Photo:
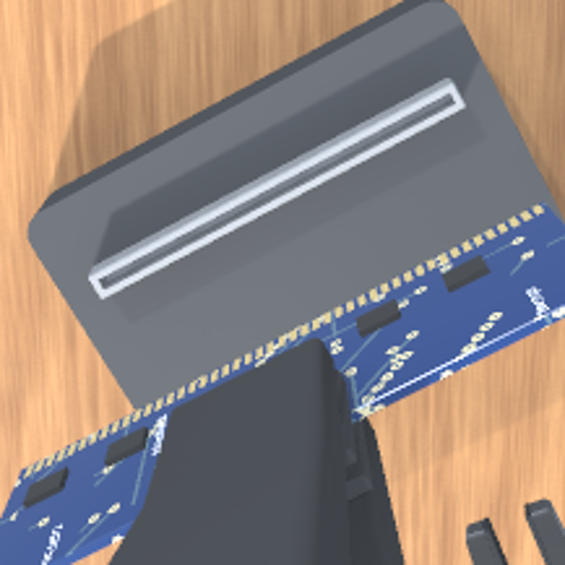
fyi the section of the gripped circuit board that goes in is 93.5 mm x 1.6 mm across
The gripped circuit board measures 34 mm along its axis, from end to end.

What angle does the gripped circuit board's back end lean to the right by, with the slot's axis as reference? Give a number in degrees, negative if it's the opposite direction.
0
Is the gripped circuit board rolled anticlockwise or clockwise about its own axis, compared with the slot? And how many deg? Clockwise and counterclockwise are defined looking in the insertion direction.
0 degrees
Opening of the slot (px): (273, 193)
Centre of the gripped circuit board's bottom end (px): (277, 343)
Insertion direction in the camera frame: [0.00, -0.22, 0.98]
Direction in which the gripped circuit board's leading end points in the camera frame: [0.00, -0.22, 0.98]
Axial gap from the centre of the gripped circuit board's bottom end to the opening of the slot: 86.1 mm
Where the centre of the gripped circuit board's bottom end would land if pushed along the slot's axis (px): (276, 192)
